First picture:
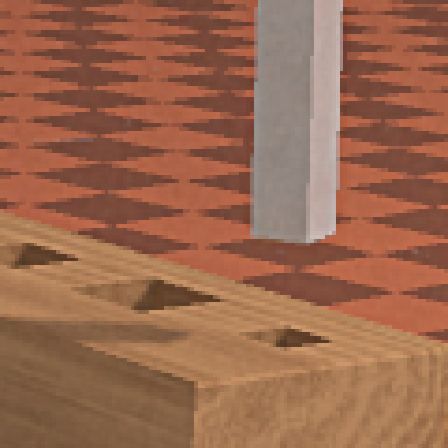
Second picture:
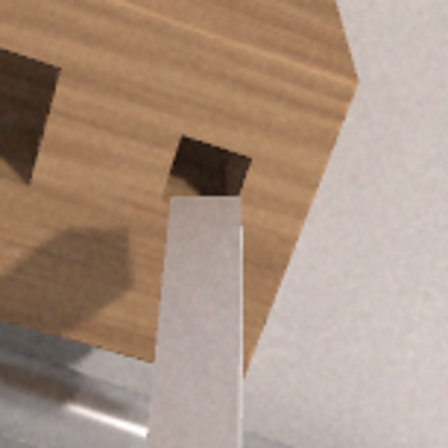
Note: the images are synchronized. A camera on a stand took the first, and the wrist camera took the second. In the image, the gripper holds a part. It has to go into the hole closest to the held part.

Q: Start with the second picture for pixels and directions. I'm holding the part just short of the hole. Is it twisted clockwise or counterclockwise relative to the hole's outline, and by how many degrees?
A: Counterclockwise, 21 degrees.
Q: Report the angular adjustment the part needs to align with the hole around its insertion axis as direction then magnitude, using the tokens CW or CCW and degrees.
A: CW 21
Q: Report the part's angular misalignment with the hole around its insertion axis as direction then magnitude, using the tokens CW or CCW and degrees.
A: CCW 21
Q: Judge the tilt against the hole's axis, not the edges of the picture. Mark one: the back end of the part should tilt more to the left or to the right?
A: right
